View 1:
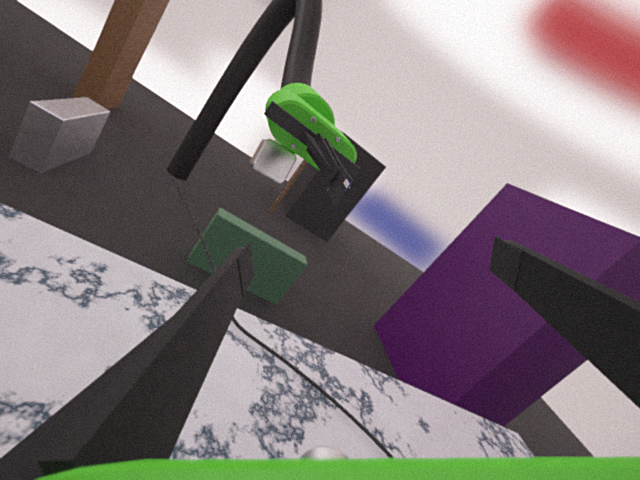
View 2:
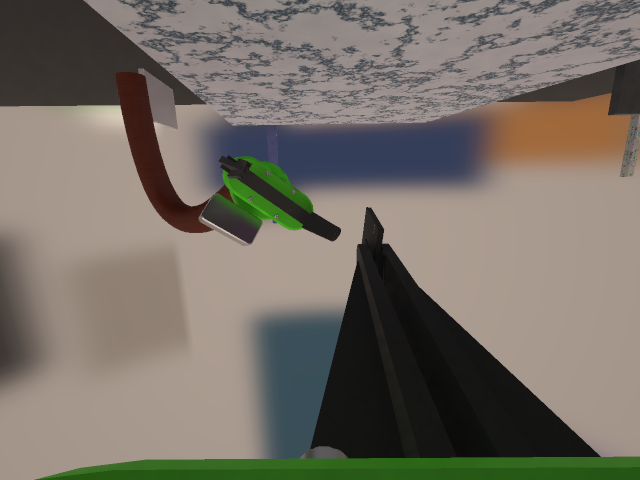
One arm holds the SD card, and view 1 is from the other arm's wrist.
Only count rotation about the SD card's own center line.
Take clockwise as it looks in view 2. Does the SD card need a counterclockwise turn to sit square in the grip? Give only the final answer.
Yes

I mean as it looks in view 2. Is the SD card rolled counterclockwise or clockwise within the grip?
Clockwise
